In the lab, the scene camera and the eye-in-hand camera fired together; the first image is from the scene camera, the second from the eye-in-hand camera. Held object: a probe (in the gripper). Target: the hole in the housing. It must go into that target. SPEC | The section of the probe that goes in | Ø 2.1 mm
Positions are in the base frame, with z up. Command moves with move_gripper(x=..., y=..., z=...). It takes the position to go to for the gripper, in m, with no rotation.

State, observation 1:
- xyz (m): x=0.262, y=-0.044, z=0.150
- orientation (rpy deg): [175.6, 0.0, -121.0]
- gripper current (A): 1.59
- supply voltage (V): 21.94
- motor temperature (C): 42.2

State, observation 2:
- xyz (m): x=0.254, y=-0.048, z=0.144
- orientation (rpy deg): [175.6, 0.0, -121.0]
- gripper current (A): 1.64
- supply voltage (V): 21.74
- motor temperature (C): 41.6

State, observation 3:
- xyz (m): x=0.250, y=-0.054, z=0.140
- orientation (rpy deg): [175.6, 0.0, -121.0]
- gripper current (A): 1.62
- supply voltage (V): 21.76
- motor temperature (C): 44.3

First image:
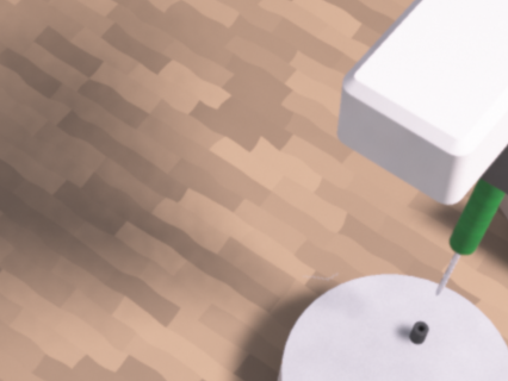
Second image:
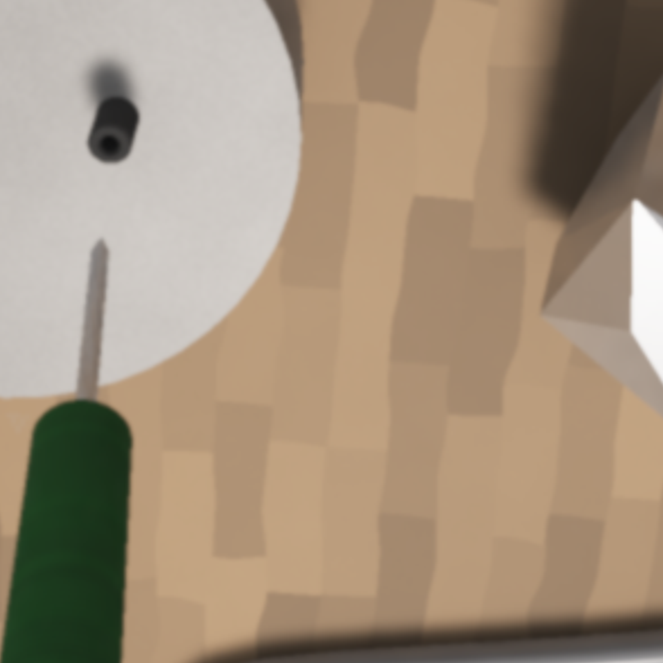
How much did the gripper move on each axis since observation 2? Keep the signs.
x=-0.004, y=-0.006, z=-0.004

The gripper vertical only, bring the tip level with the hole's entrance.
move_gripper(x=0.250, y=-0.054, z=0.117)
